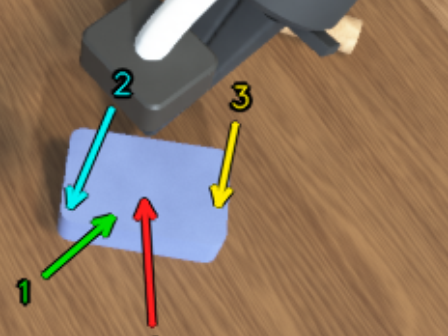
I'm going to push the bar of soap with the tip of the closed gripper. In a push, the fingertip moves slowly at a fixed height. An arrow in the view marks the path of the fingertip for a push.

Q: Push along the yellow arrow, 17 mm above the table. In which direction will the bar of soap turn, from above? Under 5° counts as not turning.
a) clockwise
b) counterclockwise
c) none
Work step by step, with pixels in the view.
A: The push goes from (235, 124) to (218, 204).
In the view, it goes mostly down.
The center of mass is at (143, 194). Projected to the push's height, it's at (144, 190).
The push's line passes right of the center of mass.
Pushing down, right of the center of mass, turns it clockwise.
Answer: a
